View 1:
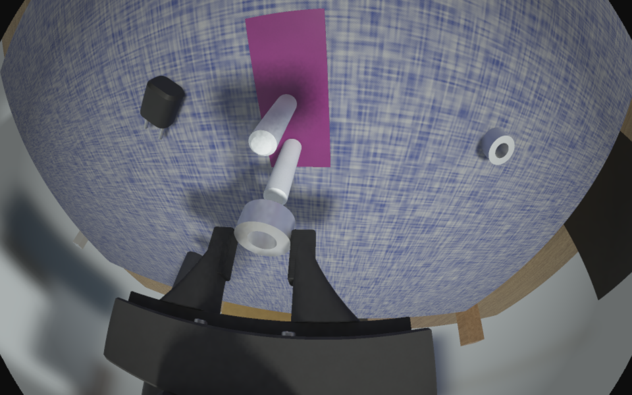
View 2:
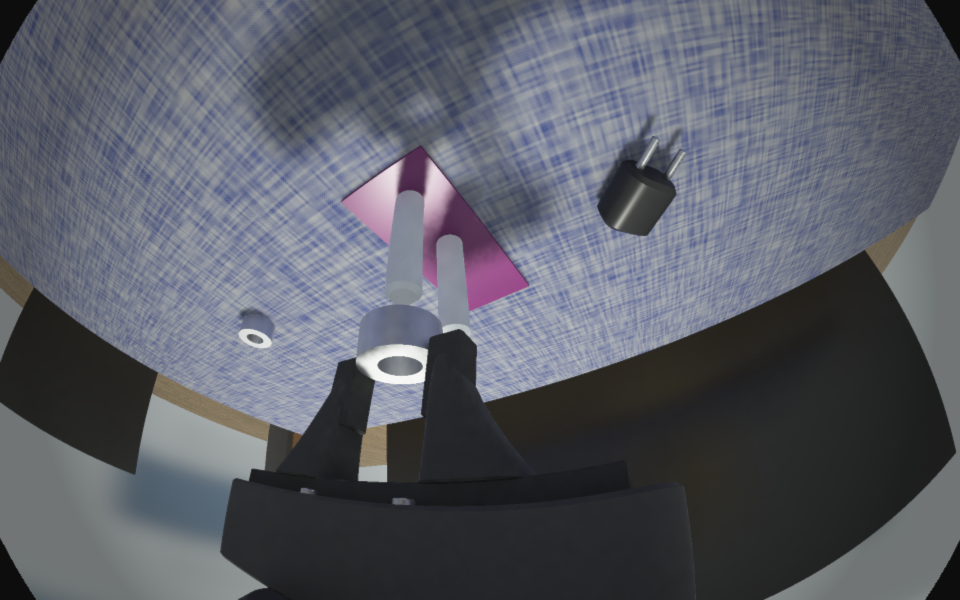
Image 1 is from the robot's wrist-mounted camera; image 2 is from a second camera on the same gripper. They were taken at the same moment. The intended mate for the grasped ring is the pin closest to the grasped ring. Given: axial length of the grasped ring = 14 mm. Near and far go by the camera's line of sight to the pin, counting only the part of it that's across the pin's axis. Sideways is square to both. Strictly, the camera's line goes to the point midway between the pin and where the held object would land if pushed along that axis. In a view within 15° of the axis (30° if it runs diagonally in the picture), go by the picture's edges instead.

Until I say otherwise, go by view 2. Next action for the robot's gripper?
It's lined up and straight, so slide it straight on.
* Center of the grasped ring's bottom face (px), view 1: (268, 218)
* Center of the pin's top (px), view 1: (274, 199)
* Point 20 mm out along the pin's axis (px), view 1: (265, 227)
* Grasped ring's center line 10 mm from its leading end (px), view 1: (263, 233)
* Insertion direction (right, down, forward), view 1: [0.09, -0.69, 0.72]
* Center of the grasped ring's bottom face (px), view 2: (401, 328)
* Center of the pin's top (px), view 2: (402, 297)
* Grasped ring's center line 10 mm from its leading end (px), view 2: (400, 354)
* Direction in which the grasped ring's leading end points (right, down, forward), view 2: [-0.10, -0.80, 0.60]
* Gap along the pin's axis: 13.8 mm
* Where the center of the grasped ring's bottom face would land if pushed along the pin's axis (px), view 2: (402, 296)
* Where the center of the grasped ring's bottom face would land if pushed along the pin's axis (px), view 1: (274, 200)

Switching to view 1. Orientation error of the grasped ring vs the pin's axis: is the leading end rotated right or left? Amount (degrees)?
0 deg

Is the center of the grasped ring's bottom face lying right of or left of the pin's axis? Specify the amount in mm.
Right, 0.1 mm

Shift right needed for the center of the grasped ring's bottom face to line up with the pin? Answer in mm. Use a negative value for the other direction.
-0.1

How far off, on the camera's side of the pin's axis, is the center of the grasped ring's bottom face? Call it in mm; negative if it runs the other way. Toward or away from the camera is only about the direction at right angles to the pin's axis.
-0.2
